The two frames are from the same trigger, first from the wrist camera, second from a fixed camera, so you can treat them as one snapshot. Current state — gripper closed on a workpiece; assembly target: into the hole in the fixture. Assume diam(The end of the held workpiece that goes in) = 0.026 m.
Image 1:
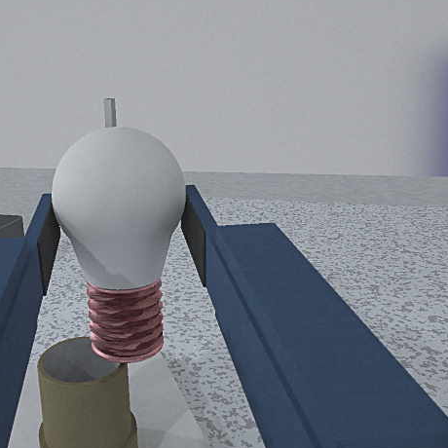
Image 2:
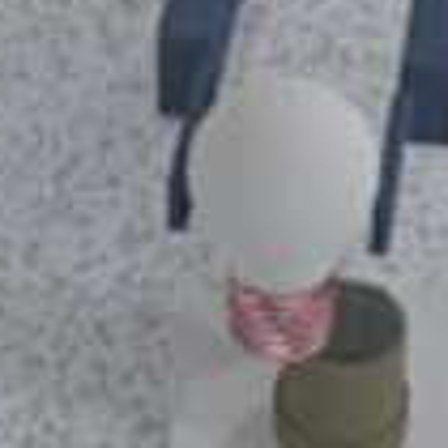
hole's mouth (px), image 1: (82, 358)
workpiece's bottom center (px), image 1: (127, 344)
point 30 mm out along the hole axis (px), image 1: (75, 276)
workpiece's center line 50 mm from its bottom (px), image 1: (119, 205)
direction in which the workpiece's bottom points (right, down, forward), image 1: [0.06, 0.98, 0.19]
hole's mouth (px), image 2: (345, 323)
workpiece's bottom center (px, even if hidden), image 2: (279, 323)
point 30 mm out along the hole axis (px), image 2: (350, 239)
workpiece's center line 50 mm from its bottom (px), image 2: (283, 182)
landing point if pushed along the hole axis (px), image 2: (279, 328)
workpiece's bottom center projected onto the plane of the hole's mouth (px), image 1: (127, 349)
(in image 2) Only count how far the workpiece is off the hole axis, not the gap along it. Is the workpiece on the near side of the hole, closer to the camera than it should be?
Yes
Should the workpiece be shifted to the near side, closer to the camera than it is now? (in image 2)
No
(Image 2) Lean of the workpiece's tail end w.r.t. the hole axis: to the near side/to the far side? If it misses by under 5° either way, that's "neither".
neither
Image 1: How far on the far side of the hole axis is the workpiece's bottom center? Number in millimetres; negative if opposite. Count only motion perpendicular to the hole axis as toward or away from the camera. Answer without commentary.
3.4
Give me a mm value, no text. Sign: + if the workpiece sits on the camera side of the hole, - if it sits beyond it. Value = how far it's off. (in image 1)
-3.4
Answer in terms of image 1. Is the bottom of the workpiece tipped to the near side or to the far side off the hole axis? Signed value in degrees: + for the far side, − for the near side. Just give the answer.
-1
